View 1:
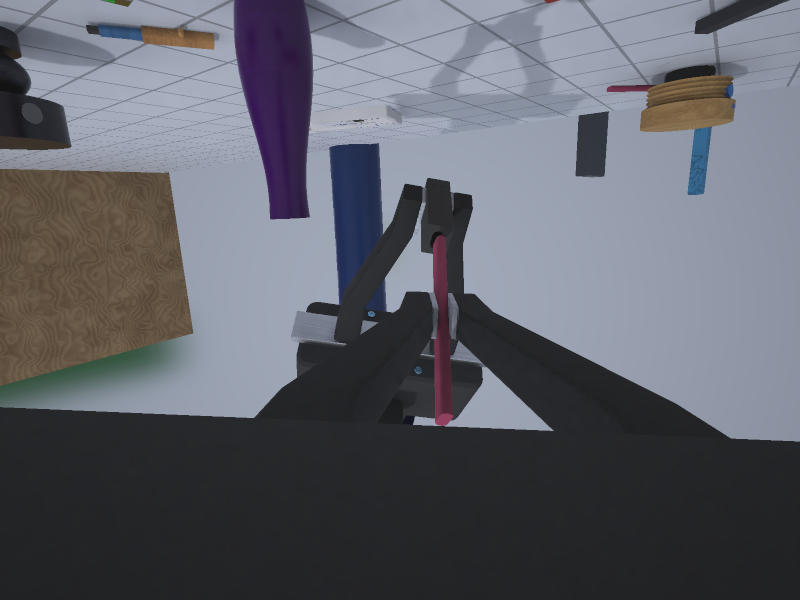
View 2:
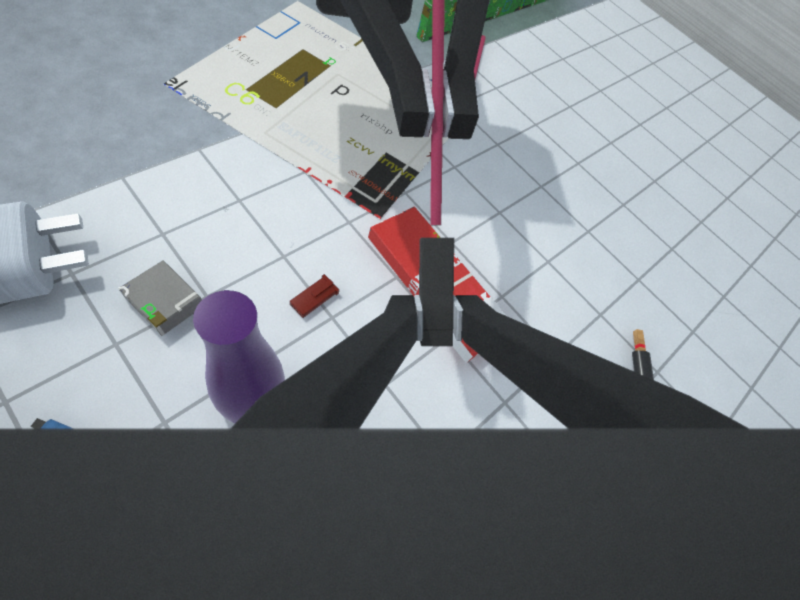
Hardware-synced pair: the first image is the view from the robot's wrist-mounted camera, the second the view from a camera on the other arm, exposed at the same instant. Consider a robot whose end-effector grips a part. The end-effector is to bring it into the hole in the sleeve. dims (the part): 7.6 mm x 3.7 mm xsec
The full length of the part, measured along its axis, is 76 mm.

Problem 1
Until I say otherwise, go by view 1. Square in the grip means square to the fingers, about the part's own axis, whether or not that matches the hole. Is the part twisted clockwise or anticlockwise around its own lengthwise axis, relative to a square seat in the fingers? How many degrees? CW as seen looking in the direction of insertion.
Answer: 13 degrees clockwise
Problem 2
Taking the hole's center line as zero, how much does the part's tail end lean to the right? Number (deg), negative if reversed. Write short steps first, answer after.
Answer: Tip at (439, 242)
50 mm back along its center line: (441, 344)
If it were straight, that would be at (443, 340)
The difference has a component of 1.9 px to the left
At about 3.14 px/mm, that's 1.9 / 3.14 = 0.6 mm
Its tail end leans asin(0.6 / 50) = 1° that way, so its tip points to the right
Final answer: -1
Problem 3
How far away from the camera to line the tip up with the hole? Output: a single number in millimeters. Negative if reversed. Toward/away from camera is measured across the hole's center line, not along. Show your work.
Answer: View 1: tip at (439, 242), hole at (437, 240)
View 2: tip at (435, 225), hole at (436, 238)
Let g be the gap along the axis, d the offset away from view 1's camera, and s the offset to the right in view 1
s ≈ 0.7 mm
In view 1 it looks 1.0 mm out along the axis: 0.61 g + 0.79 d = 1.0
In view 2 it looks 4.5 mm out along the axis: 1.0 g + 0.04 d - 0.02 s = 4.5
Solving: g = 4.6 mm, d = -2.3 mm
Final answer: 2.3
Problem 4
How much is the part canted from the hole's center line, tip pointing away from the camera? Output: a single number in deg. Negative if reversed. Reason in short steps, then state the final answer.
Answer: If it were straight, the part would be seen about 38° from end-on
It's seen about 41° from end-on
Its tail end leans 41 - 38 = 3° further from the camera, so its tip points nearer to the camera
Final answer: -3
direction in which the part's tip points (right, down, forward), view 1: [0.04, -0.75, 0.66]
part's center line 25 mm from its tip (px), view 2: (436, 148)
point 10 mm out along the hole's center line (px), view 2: (436, 208)
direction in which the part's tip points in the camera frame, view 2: [0.00, 0.99, 0.15]
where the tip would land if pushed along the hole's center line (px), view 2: (435, 238)
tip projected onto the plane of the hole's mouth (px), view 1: (438, 235)
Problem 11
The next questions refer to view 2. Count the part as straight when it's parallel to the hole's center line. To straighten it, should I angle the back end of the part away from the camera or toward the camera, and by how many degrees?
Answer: Away from the camera, 3 degrees
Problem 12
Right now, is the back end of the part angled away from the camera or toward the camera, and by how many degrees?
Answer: Toward the camera, 3 degrees
